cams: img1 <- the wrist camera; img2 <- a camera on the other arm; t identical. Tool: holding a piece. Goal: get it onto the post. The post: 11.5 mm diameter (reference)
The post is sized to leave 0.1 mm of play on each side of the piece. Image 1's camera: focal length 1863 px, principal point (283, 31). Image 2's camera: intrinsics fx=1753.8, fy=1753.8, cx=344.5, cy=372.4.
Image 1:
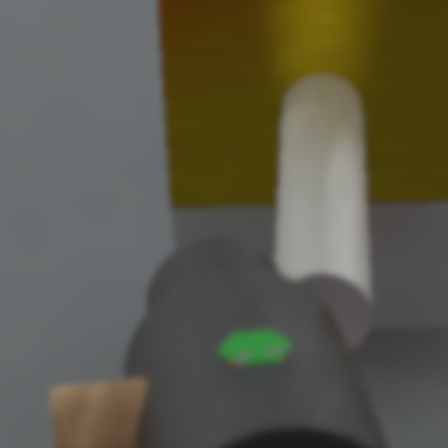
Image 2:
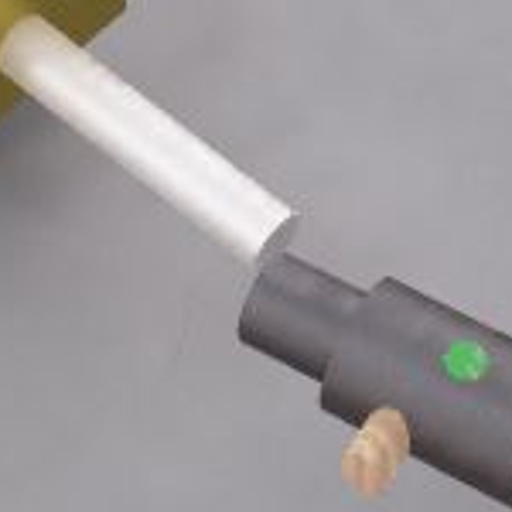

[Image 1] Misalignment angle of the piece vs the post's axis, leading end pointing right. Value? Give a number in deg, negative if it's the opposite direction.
-10
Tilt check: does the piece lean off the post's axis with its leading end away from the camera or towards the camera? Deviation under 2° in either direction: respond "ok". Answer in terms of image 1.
away
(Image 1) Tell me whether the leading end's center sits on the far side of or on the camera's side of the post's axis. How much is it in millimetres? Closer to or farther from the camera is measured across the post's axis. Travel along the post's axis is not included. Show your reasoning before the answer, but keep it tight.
Image 1: leading end at (216, 300), post at (322, 316)
Image 2: leading end at (263, 297), post at (277, 243)
Let g be the gap along the axis, d the offset away from image 1's camera, and s the offset to the right in image 1
s ≈ -12.3 mm
In image 1 it looks -1.7 mm out along the axis: 0.5 g + 0.86 d + 0.05 s = -1.7
In image 2 it looks 3.5 mm out along the axis: 0.95 g + 0.27 d + 0.15 s = 3.5
Solving: g = 7.2 mm, d = -5.4 mm
Final answer: camera's side, 5.4 mm
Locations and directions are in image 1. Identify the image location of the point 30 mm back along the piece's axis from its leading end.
(252, 431)
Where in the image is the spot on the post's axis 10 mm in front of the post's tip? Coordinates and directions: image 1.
(322, 361)
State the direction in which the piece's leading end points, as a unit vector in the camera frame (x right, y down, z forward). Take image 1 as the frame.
[-0.15, -0.28, 0.95]
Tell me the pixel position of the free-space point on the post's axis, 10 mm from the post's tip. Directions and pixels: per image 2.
(323, 278)
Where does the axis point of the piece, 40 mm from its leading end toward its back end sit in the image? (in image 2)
(486, 409)
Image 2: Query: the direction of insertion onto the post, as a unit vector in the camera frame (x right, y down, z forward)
[-0.76, -0.60, 0.23]
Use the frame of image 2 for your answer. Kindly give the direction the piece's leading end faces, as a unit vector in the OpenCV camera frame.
[-0.87, -0.44, 0.23]
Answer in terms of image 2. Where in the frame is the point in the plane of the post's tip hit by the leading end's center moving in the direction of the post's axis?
(229, 270)
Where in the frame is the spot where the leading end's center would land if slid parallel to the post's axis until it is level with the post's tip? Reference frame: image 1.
(219, 270)
